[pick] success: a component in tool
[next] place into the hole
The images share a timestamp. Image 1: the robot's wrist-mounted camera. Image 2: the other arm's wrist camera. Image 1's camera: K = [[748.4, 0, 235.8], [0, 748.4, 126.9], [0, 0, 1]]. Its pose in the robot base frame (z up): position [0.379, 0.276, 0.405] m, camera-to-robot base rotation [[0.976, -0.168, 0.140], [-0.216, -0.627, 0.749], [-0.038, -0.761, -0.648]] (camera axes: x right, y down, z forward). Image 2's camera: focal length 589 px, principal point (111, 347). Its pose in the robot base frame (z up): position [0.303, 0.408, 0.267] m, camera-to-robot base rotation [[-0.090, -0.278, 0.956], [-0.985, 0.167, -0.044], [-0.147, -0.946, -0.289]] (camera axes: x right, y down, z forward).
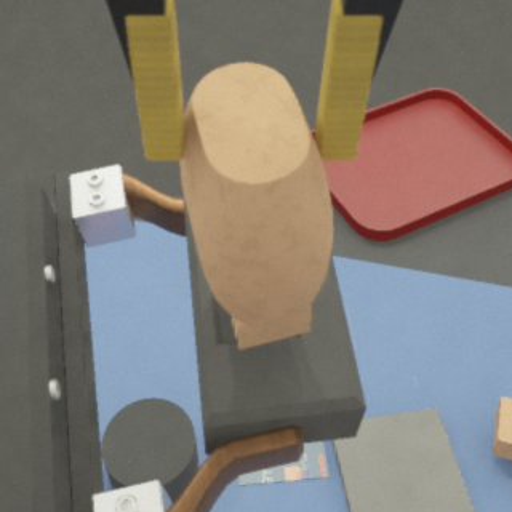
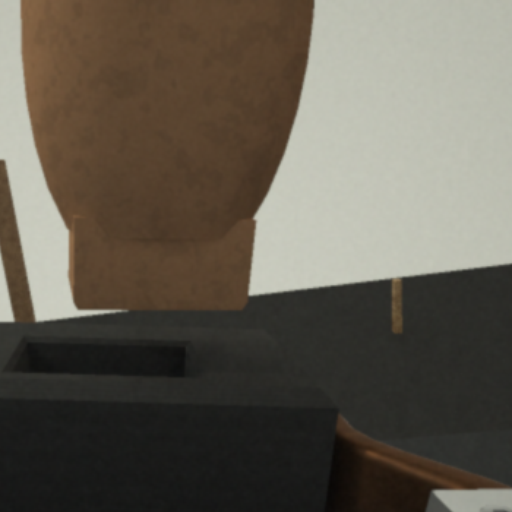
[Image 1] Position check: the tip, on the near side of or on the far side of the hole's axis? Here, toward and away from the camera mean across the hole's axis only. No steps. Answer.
Near side
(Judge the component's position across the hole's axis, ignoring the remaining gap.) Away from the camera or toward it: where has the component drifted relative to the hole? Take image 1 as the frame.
Toward it
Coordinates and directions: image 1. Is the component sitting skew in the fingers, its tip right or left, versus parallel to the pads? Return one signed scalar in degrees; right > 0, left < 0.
3.1
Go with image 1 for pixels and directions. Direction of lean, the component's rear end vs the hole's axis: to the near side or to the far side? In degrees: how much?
0.7° to the near side
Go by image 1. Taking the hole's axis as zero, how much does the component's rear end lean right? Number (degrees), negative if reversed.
-3.0
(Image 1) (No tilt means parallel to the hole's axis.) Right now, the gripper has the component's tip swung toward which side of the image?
Right
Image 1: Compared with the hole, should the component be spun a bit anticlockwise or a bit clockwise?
clockwise
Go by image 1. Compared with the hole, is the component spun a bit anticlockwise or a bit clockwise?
anticlockwise
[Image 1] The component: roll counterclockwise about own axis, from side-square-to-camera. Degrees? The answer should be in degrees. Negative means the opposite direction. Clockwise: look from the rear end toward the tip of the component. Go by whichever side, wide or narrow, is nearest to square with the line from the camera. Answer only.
11.9
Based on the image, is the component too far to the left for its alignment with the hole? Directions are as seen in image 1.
No
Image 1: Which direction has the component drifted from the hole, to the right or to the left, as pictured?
It has drifted to the right.
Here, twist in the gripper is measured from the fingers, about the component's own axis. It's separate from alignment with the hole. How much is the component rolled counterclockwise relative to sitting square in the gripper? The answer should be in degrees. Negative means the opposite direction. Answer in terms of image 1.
14.0
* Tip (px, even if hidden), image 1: (260, 292)
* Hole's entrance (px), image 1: (250, 285)
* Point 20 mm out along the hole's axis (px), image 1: (251, 248)
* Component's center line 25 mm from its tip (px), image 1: (257, 243)
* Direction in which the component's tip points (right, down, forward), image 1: [0.05, 0.63, 0.77]
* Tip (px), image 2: (151, 297)
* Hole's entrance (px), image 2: (105, 354)
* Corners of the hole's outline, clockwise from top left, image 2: (27, 337), (186, 342), (200, 376), (8, 370)
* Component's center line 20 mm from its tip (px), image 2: (157, 180)
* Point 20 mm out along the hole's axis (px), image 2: (108, 243)
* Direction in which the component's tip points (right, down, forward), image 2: [-0.03, 0.94, 0.33]
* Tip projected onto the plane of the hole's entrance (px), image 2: (149, 353)
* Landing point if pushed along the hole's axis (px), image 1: (259, 310)
